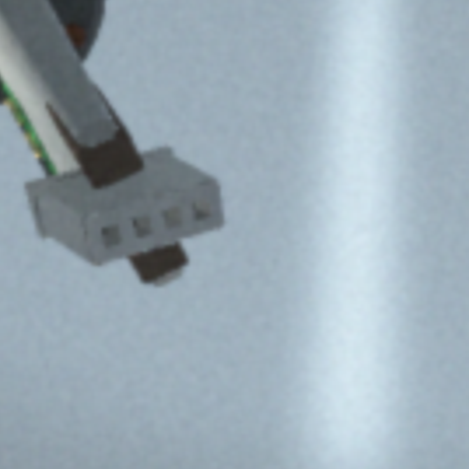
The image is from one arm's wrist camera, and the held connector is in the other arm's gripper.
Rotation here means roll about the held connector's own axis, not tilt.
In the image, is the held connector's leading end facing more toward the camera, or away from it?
toward

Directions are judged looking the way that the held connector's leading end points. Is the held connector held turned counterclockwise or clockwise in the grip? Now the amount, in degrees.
17 deg counterclockwise

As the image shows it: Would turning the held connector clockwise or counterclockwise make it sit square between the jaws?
counterclockwise

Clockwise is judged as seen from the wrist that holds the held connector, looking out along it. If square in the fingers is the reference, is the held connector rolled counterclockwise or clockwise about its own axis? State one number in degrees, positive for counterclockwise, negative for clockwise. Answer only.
+17

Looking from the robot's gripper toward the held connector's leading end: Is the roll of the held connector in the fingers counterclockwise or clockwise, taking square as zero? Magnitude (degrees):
17 deg counterclockwise
